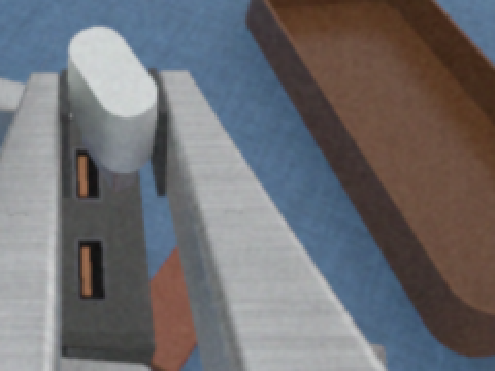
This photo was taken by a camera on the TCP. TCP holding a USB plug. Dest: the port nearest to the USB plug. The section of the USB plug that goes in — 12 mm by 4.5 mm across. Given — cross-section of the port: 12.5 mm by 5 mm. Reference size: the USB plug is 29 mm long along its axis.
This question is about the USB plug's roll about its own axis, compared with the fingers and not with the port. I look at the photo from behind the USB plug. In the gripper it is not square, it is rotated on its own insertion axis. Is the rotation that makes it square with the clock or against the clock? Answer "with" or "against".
with

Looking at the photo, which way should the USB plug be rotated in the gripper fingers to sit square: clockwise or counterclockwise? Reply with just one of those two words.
clockwise

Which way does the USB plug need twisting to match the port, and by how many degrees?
Clockwise, 28°

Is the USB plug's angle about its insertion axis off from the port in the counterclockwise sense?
Yes.

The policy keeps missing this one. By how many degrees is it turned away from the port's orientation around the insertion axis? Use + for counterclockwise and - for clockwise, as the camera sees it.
28°

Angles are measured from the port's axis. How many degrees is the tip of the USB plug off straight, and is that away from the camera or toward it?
7°, away from the camera

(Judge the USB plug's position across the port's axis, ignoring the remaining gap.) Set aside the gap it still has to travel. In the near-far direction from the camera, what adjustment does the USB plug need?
Move it nearer the camera.

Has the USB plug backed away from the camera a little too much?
Yes

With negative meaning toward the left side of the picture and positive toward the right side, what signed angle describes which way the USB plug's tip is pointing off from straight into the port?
+5°

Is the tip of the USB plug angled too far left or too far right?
Too far right
